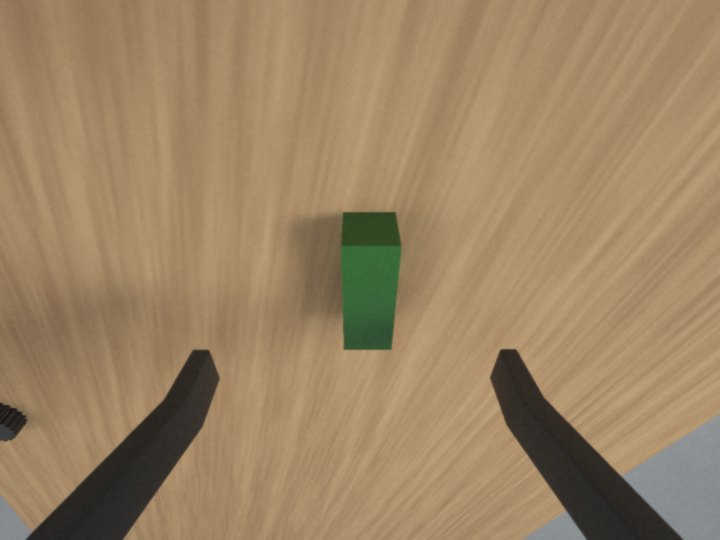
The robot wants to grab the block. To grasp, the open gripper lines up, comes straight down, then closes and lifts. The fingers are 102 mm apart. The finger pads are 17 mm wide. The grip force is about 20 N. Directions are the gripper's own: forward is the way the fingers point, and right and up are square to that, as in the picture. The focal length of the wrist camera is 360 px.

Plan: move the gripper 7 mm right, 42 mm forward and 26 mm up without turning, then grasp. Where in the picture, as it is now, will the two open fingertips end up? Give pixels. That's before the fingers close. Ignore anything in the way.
(249, 240) and (495, 240)

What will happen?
It's held firmly, and lifts cleanly.

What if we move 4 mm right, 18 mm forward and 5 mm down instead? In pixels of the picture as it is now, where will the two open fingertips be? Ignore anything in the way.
(240, 337) and (488, 336)
